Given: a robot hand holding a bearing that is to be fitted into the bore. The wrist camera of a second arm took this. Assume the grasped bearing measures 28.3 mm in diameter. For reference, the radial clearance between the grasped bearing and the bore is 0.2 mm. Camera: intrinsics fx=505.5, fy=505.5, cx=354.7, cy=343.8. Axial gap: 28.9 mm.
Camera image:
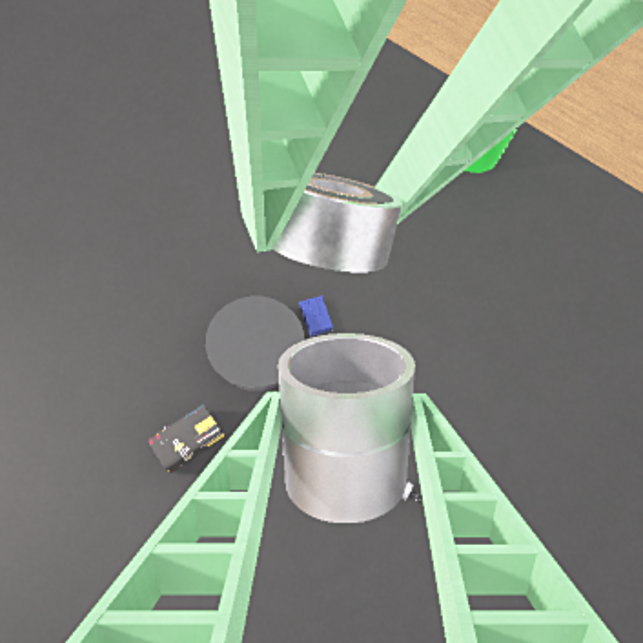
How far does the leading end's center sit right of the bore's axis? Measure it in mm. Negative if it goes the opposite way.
-4.6
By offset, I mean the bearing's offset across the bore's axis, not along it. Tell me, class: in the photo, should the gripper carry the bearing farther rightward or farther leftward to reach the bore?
It should carry it farther rightward.
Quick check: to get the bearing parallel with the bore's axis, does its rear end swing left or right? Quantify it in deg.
left, 12 degrees
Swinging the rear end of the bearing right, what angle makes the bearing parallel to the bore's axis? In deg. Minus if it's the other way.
-12
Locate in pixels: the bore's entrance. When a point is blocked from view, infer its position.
(346, 362)
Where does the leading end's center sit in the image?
(326, 248)
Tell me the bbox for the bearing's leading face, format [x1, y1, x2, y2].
[264, 228, 387, 272]
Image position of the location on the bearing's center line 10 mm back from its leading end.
(335, 204)
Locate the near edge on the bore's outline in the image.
(347, 392)
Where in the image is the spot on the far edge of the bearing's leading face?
(327, 232)
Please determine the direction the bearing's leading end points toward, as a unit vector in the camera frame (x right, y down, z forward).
[-0.21, 0.87, 0.44]
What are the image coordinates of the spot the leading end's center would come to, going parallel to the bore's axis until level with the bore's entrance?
(328, 361)
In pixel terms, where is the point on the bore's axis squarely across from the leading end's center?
(347, 249)
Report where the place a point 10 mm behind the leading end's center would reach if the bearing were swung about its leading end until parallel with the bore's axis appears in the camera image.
(326, 203)
